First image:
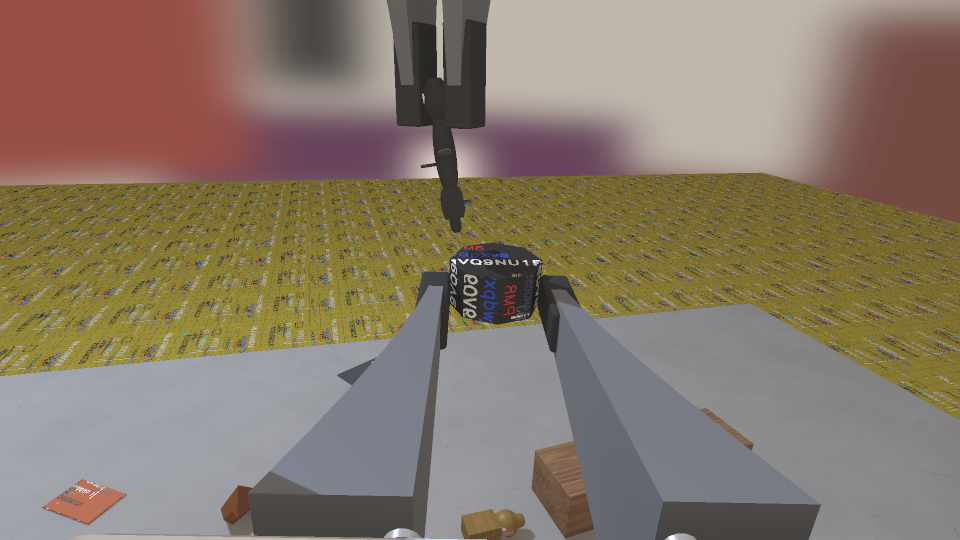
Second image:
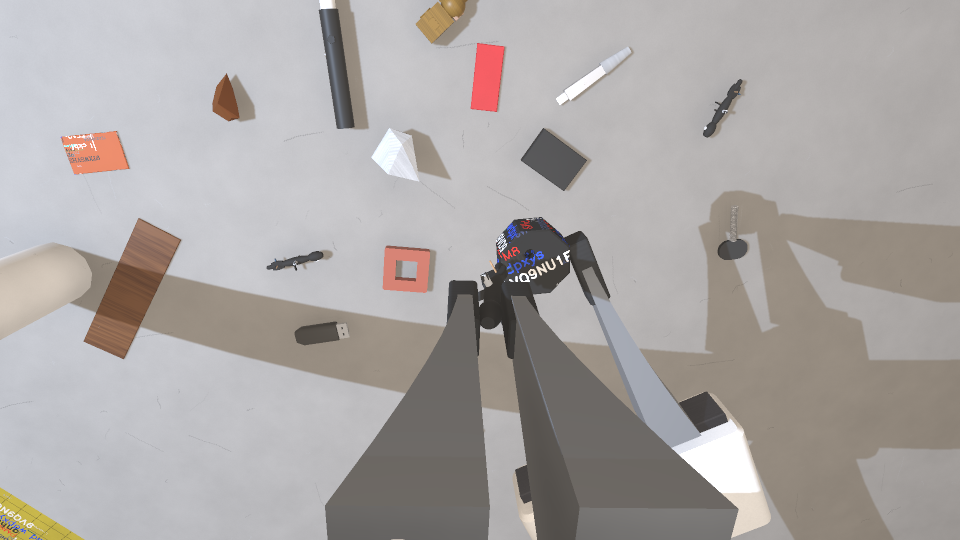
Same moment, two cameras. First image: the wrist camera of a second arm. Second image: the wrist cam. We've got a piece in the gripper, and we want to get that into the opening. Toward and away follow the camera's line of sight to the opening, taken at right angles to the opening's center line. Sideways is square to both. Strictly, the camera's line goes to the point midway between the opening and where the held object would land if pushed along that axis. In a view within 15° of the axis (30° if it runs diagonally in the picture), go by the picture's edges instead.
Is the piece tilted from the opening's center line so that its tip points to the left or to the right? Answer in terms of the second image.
right

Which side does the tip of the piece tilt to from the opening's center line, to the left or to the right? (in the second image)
right

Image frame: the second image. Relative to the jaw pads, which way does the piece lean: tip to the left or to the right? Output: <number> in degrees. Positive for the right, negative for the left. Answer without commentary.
8

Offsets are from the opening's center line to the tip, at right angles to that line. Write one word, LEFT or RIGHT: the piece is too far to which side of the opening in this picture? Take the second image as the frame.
LEFT

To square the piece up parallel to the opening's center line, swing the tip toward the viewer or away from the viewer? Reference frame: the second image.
toward

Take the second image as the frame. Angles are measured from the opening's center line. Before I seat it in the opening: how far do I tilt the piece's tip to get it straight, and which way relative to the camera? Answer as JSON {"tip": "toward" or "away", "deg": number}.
{"tip": "toward", "deg": 6}
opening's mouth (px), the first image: [493, 252]
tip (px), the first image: [456, 231]
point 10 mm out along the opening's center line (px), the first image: [495, 223]
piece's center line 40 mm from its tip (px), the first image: [437, 105]
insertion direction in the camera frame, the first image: [-0.04, 0.91, 0.40]
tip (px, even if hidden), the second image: [499, 265]
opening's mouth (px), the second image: [529, 254]
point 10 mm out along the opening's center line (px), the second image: [534, 263]
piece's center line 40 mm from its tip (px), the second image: [490, 311]
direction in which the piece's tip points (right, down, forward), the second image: [0.11, -0.38, 0.92]
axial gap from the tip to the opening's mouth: 5.6 mm
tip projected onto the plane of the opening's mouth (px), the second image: [498, 260]
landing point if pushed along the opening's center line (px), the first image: [456, 247]

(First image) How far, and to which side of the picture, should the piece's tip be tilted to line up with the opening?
10° to the left

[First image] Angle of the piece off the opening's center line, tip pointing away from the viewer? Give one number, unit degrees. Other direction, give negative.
-6

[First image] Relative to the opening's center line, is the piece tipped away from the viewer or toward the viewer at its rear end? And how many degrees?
away, 6°
